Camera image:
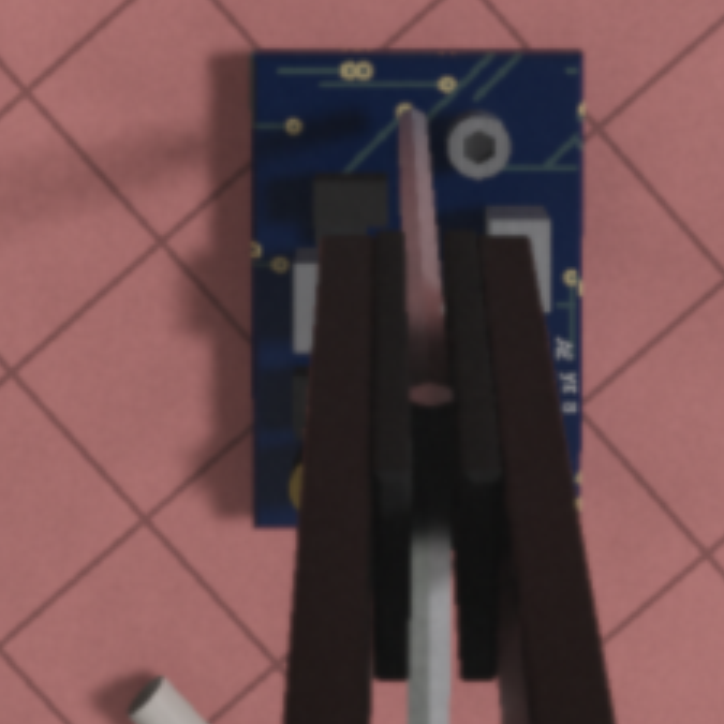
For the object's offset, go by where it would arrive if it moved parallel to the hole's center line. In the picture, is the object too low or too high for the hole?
It's too high in the picture.
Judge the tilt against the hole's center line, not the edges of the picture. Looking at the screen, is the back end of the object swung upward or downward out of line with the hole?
downward
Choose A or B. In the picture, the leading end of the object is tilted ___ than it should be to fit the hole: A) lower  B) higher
B
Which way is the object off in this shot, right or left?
It's off to the left.
